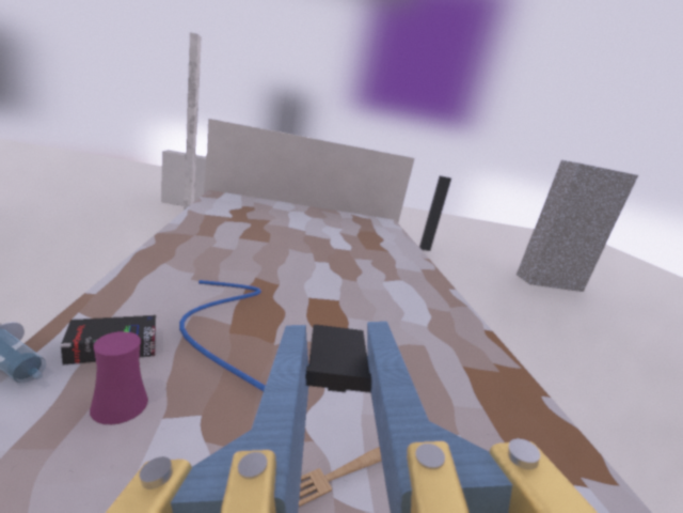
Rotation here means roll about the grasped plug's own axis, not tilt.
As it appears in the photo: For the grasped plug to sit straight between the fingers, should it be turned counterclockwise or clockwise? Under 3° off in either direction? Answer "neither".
Counterclockwise
